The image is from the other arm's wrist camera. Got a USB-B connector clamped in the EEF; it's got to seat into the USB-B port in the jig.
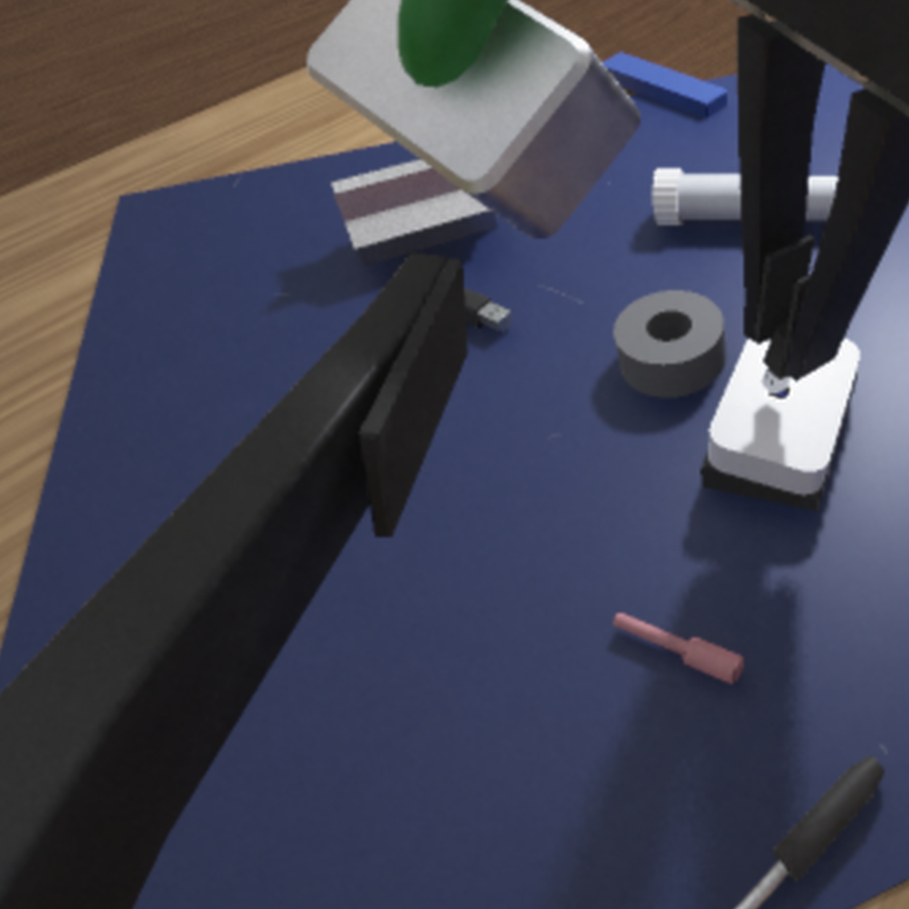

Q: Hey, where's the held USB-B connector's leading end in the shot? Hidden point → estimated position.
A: x=772, y=384
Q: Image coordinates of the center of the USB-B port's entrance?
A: x=778, y=391
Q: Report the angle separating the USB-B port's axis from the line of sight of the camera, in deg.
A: 42 degrees
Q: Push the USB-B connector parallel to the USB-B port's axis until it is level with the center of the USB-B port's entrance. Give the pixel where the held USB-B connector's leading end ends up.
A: x=770, y=396
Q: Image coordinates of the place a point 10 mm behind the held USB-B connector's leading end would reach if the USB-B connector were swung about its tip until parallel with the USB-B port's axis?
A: x=775, y=365
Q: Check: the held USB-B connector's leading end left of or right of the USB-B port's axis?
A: left
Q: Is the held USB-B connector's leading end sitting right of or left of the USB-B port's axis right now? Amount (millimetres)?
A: left, 2.8 mm
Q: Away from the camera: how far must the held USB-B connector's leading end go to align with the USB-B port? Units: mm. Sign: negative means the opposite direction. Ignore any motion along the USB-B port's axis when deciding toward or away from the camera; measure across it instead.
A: 3.2
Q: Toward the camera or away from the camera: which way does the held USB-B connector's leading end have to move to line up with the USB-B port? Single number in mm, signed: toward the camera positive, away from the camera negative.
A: -3.2
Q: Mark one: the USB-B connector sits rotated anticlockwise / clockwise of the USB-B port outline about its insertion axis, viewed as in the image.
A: clockwise
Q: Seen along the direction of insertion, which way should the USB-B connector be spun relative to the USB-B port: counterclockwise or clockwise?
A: It should be spun counterclockwise.
